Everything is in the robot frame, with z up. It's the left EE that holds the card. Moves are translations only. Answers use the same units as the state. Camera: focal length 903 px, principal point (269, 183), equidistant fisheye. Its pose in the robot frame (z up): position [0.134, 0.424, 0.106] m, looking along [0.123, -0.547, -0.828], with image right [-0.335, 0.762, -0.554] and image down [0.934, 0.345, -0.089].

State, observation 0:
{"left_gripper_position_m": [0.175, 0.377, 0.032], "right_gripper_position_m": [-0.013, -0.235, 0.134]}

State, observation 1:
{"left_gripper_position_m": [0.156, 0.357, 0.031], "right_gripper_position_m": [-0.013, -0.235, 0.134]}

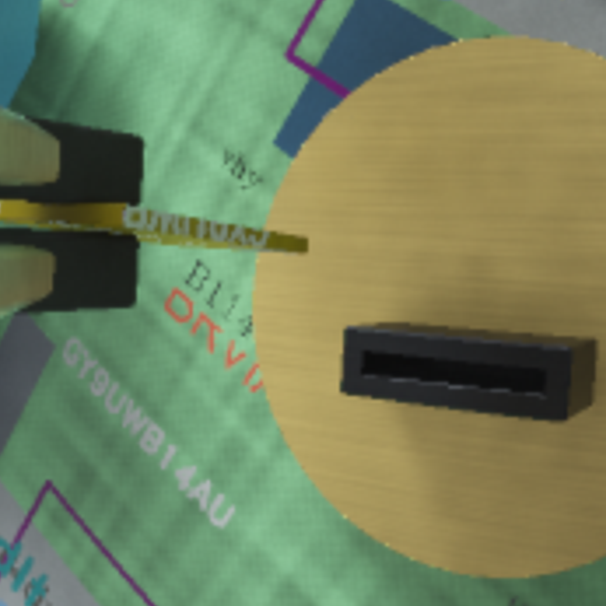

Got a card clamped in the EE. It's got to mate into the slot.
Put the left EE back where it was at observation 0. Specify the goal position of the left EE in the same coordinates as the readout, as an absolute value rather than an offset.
[0.175, 0.377, 0.032]
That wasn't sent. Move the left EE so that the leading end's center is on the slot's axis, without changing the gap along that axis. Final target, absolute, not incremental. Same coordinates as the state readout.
[0.160, 0.389, 0.031]
